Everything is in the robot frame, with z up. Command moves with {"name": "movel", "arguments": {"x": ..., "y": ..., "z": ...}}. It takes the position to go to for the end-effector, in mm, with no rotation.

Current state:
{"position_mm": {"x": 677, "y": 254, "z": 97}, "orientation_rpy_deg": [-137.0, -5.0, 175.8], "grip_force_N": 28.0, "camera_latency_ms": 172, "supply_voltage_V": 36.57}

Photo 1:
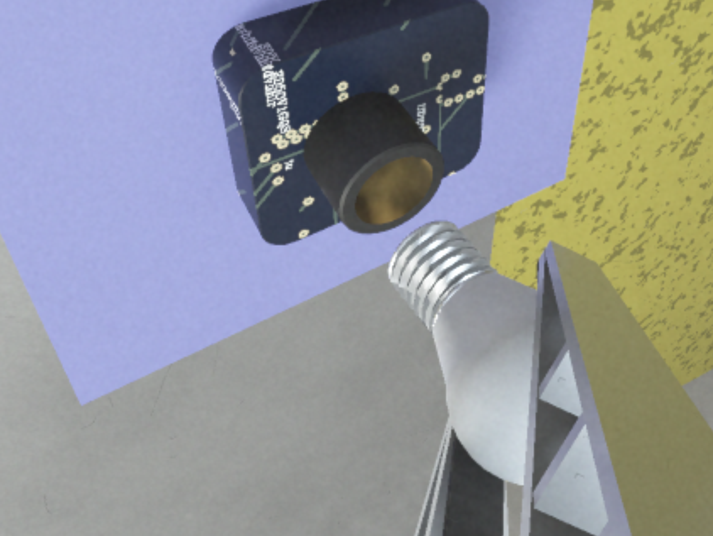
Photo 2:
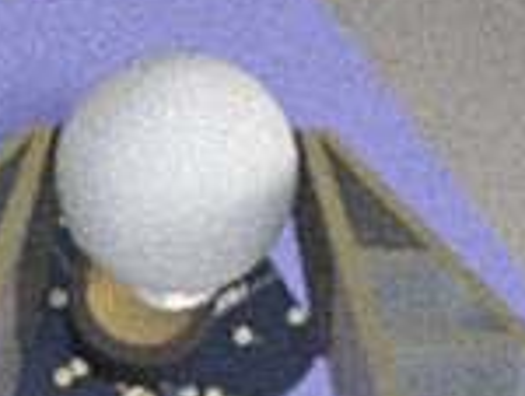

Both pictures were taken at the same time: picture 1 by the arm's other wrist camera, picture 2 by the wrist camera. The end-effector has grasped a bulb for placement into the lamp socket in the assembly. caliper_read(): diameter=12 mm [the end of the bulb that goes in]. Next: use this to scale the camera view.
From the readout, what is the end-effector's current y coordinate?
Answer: 254
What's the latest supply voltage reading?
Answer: 36.57 V
